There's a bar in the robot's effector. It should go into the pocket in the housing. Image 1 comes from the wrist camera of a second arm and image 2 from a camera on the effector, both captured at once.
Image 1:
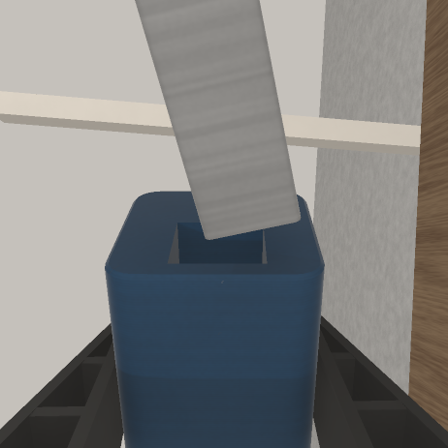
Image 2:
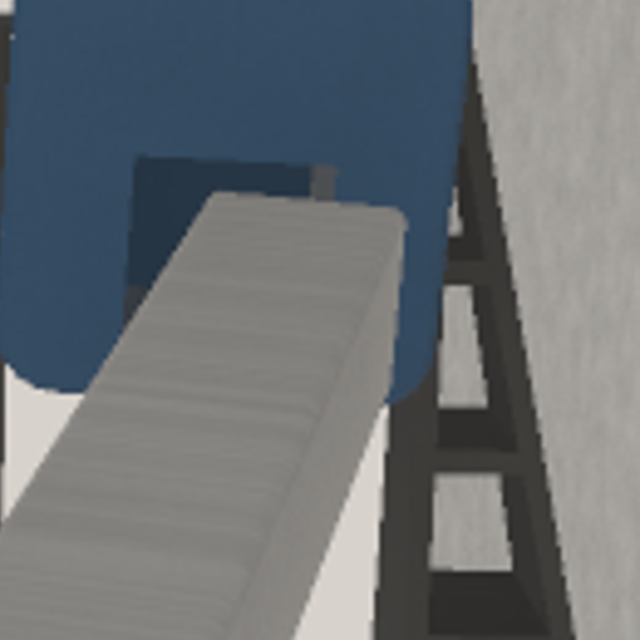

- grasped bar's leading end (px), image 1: (250, 208)
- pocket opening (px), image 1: (218, 241)
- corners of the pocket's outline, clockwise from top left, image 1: (177, 222), (263, 222), (267, 263), (167, 263)
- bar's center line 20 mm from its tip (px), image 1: (222, 89)
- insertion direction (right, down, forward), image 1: [0.00, 0.91, 0.43]
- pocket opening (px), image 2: (227, 259)
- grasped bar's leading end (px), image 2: (299, 294)
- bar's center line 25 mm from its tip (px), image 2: (240, 413)
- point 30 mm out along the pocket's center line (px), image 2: (246, 367)
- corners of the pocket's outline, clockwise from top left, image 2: (134, 155), (337, 166), (317, 361), (120, 349)
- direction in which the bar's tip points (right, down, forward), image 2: [0.29, -0.43, 0.85]
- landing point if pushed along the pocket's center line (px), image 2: (293, 272)
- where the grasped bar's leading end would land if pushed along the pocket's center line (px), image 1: (250, 243)

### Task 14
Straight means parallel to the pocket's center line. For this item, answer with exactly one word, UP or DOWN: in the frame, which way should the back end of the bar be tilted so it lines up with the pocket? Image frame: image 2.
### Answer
UP

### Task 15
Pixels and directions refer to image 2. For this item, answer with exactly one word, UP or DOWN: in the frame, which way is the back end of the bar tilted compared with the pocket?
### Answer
DOWN

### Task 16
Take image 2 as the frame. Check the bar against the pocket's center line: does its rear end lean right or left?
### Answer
left

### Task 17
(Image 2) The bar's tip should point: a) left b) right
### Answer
a

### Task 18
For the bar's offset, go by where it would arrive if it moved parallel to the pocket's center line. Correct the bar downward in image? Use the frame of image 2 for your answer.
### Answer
No

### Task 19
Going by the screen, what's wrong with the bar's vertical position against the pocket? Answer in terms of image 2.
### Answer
It's low

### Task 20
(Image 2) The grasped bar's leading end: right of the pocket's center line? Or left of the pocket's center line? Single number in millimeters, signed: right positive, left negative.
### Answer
5.2

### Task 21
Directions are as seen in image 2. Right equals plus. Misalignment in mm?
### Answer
5.2 mm

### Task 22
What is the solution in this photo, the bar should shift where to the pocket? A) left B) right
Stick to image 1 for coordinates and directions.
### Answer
A
